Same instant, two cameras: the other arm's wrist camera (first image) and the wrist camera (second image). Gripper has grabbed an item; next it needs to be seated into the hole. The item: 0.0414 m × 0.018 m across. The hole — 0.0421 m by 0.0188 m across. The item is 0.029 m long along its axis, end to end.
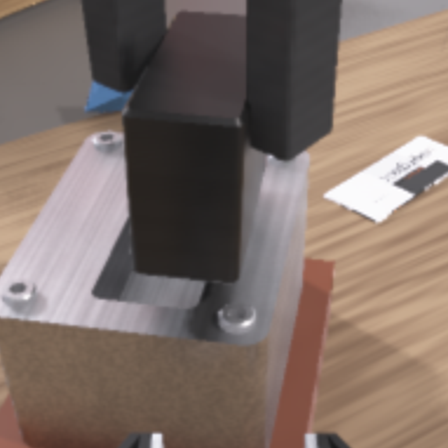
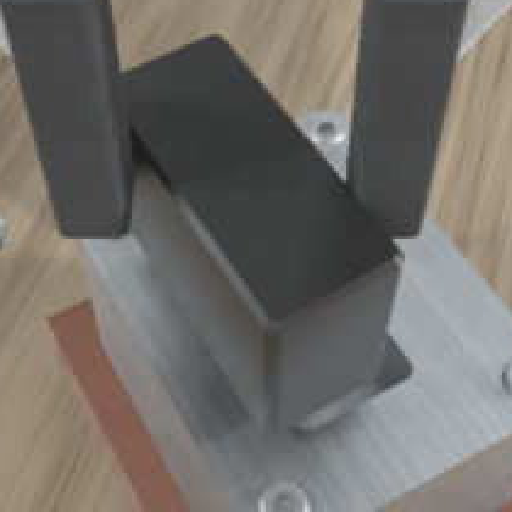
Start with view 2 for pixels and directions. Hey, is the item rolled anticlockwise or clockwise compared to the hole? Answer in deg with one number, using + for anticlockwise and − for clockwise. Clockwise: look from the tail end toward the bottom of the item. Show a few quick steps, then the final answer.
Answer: Across its bottom, its midline runs from (194, 319) to (294, 266)
Matched to the hole, that would run from (192, 317) to (295, 268)
So it's rolled about 2° anticlockwise
Answer: 2
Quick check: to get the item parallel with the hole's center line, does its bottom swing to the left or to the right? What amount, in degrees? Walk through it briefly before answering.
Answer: Bottom at (245, 292)
20 mm back along its center line: (243, 208)
If it were straight, that would be at (244, 202)
The difference has a component of 1.4 px to the left
At about 8.13 px/mm, that's 1.4 / 8.13 = 0.2 mm
Its tail end leans asin(0.2 / 20) = 1° that way, so its bottom points to the right
Answer: 1° left
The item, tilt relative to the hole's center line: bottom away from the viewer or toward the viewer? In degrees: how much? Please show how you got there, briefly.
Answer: Bottom at (245, 292)
20 mm back along its center line: (243, 208)
If it were straight, that would be at (244, 202)
The difference has a component of 6.2 px toward the viewer
At about 6.35 px/mm, that's 6.2 / 6.35 = 1.0 mm
Its tail end leans asin(1.0 / 20) = 3° that way, so its bottom points away from the viewer
Answer: 3° away
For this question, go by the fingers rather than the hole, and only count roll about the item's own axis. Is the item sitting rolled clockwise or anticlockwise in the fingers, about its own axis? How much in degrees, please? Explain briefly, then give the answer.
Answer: Across its bottom, its midline runs from (194, 319) to (294, 266)
Square in the fingers, that would run from (186, 292) to (303, 292)
So it's rolled about 32° anticlockwise
Answer: 32° anticlockwise
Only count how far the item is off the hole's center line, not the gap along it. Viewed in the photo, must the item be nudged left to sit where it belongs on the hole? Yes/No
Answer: No
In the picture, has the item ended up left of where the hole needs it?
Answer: Yes
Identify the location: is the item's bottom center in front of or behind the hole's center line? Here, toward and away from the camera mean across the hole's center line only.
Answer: in front
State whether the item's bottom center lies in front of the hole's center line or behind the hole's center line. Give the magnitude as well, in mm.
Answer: 3.5 mm in front
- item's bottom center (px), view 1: (204, 214)
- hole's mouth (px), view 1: (171, 231)
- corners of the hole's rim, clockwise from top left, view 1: (151, 168), (241, 176), (196, 310), (88, 297)
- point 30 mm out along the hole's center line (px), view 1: (159, 78)
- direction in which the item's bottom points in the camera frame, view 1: [-0.01, 0.75, 0.66]
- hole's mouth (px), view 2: (283, 289)
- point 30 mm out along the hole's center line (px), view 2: (290, 151)
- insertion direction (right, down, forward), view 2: [-0.01, 0.58, 0.81]
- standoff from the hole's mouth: 4.3 mm
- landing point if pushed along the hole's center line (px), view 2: (245, 309)
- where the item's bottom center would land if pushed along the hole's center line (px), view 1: (205, 234)
